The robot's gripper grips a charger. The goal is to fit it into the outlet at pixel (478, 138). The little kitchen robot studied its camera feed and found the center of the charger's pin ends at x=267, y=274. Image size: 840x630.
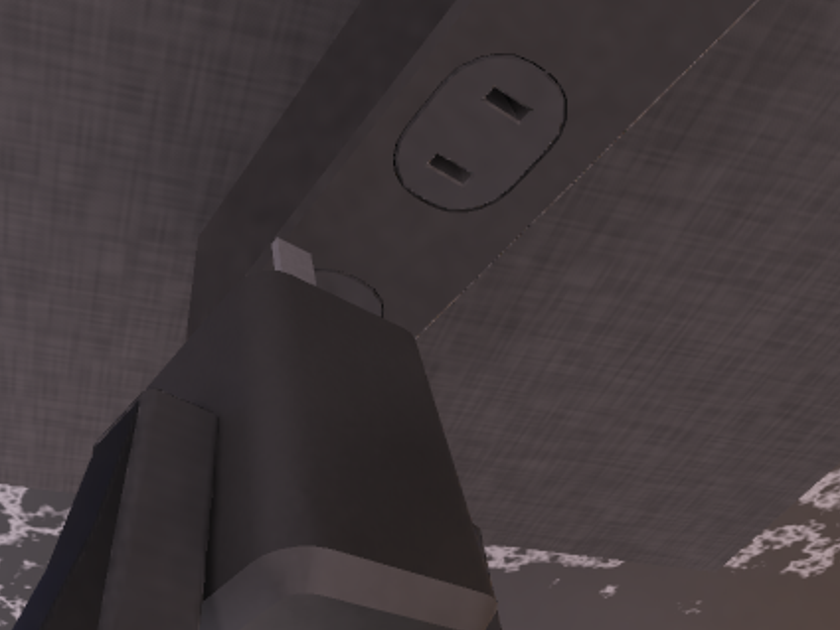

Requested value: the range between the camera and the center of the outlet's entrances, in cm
11.4 cm
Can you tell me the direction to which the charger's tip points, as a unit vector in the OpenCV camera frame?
[-0.08, -0.63, 0.77]
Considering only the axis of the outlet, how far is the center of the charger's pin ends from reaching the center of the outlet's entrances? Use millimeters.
7.2 mm
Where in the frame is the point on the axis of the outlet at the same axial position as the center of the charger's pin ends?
x=490, y=163
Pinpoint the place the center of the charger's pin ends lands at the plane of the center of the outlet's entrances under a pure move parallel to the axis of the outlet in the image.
x=267, y=246
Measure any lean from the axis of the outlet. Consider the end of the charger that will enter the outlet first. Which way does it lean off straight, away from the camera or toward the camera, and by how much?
Toward the camera, 3°
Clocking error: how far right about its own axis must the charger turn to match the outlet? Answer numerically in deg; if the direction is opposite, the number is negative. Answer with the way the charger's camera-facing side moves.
-3
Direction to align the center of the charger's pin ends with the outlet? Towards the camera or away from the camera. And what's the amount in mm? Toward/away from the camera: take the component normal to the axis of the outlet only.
11.3 mm towards
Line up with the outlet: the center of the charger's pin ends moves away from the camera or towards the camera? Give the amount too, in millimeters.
11.3 mm towards
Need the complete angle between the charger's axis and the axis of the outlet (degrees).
4
